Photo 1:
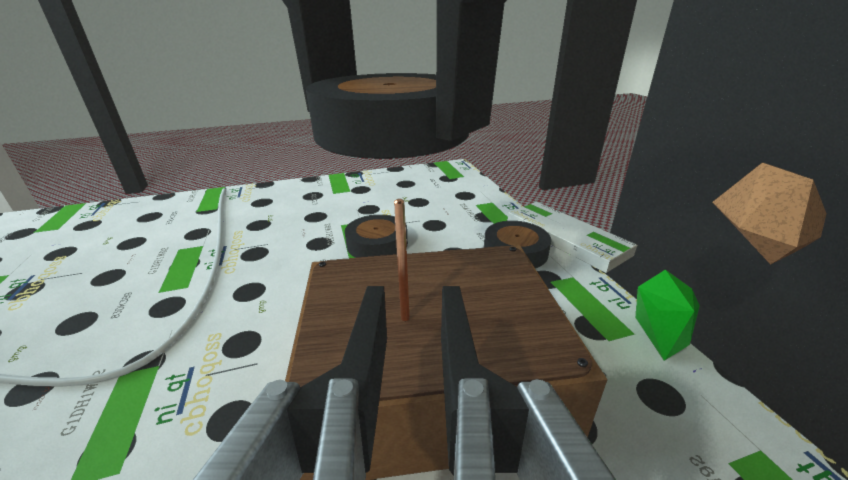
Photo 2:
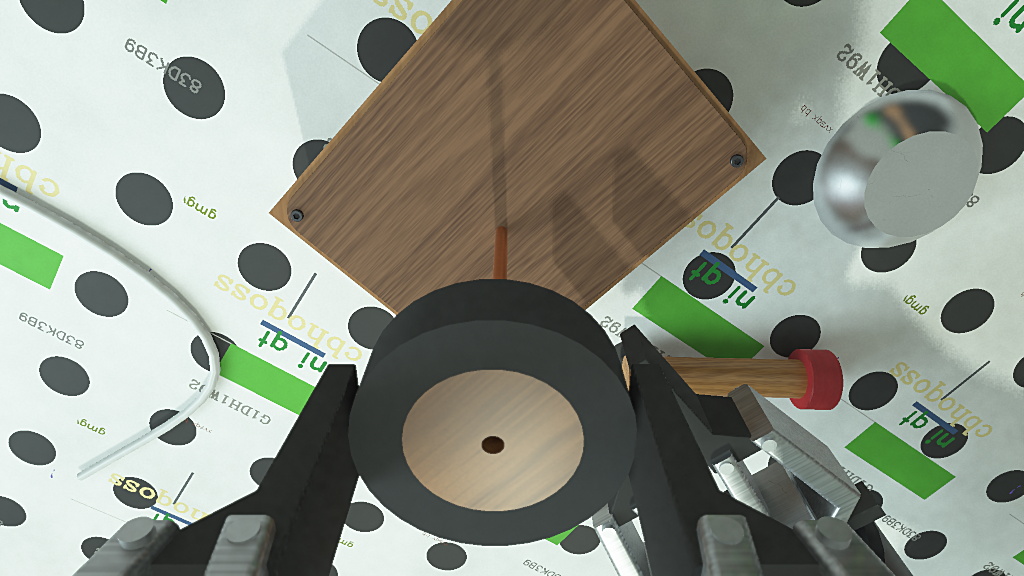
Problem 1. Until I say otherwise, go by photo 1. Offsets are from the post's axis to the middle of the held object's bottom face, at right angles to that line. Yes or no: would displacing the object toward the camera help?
No
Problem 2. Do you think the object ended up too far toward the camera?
Yes
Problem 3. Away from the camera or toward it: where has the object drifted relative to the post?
Toward it
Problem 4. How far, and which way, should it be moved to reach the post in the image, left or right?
1.2 mm right
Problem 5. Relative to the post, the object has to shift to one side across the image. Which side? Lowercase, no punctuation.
right
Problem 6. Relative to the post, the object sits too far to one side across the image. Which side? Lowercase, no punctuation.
left
